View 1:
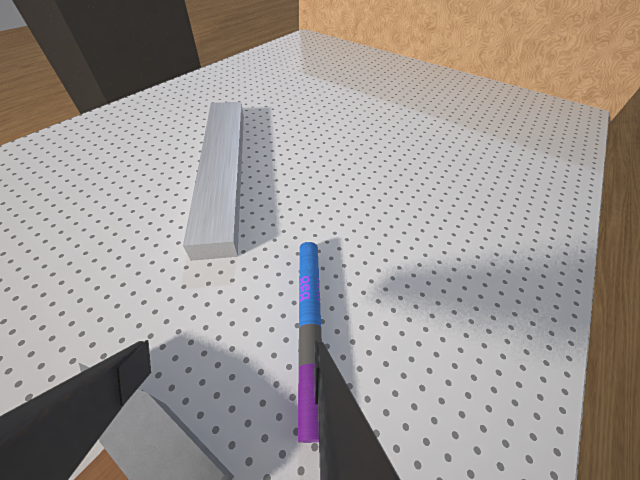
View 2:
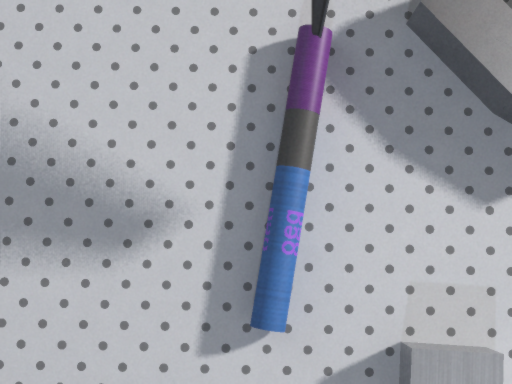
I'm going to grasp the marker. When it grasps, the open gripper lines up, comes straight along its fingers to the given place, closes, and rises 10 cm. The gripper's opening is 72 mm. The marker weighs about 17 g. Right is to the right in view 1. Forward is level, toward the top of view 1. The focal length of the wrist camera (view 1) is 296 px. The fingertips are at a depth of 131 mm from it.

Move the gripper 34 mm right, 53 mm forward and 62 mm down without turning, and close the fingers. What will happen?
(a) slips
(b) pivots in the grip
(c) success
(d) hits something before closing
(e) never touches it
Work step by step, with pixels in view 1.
Open fingertips: (260, 310) and (360, 311)
Their height above the table: 13 mm
Way in: clear.
The fingers overlap it by 14 mm from their tips.
Width at the pads: 15 mm
Once gripped, the pads press on it head-on.
Weight: about 17 g
Center of mass: (310, 324)
The pads can hold that.
Answer: c

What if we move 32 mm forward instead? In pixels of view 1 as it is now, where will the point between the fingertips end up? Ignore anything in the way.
(244, 293)

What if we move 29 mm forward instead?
(243, 298)

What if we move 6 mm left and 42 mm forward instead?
(237, 275)

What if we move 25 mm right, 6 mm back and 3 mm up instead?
(289, 368)
